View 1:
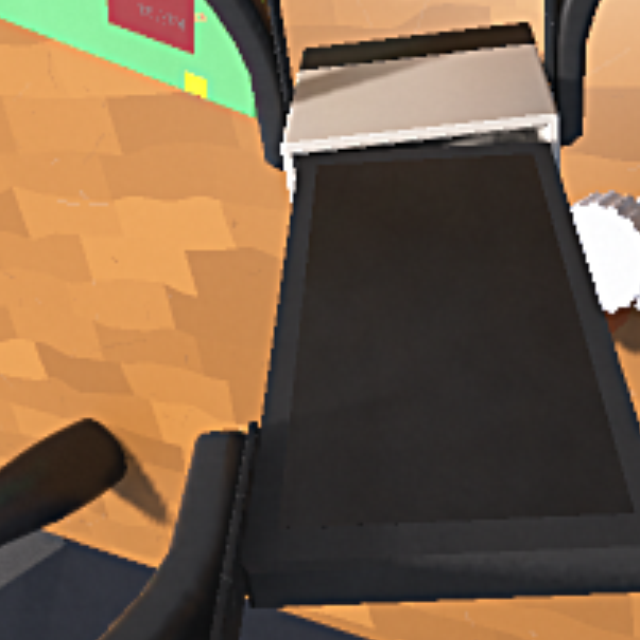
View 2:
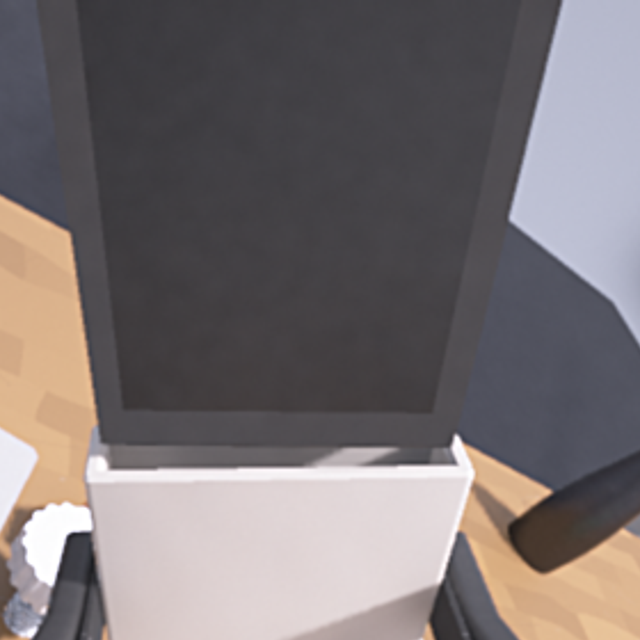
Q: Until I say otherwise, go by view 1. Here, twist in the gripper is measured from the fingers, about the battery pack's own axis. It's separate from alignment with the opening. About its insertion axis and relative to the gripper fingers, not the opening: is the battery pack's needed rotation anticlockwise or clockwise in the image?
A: clockwise

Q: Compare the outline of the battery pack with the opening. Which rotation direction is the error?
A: Clockwise
